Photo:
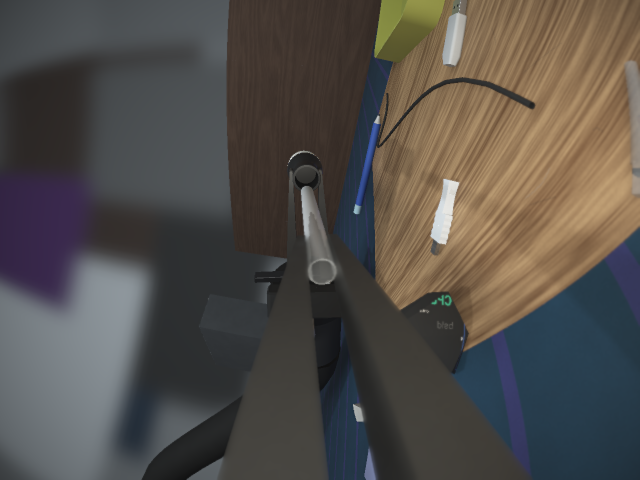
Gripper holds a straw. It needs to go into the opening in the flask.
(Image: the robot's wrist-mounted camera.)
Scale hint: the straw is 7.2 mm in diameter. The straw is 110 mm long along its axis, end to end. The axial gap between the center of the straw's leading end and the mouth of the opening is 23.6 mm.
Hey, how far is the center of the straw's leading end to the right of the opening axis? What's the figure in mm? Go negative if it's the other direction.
-0.6

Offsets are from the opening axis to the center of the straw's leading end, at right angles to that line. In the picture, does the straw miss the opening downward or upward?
It misses downward in the picture.

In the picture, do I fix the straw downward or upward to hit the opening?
Fix it upward in the picture.

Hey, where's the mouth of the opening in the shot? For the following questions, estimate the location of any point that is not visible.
(306, 178)

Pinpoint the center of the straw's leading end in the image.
(307, 191)

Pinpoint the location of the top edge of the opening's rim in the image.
(306, 166)

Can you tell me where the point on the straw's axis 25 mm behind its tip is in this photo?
(308, 200)

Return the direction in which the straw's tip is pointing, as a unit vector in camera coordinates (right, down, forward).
[-0.08, -0.34, 0.94]

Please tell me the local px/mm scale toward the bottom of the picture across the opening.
1.5

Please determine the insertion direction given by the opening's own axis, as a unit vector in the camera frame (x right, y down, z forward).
[-0.07, -0.34, 0.94]

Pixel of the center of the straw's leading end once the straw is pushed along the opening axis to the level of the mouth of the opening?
(305, 185)

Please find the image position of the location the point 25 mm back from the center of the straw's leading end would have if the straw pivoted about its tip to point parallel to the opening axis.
(308, 200)
